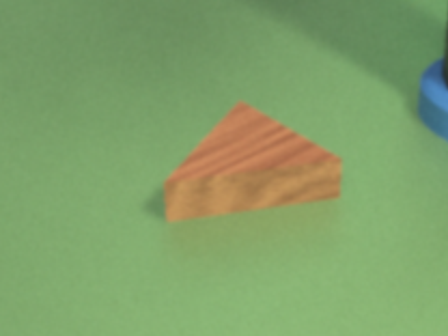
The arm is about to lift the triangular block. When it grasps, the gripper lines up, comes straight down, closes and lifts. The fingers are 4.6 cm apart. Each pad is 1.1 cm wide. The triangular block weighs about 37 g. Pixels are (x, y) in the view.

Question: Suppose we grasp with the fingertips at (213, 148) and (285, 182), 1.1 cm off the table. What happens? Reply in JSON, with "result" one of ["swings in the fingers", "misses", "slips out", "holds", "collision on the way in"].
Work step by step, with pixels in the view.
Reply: Way in: a finger hits the triangular block at (307, 164).
Answer: {"result": "collision on the way in"}
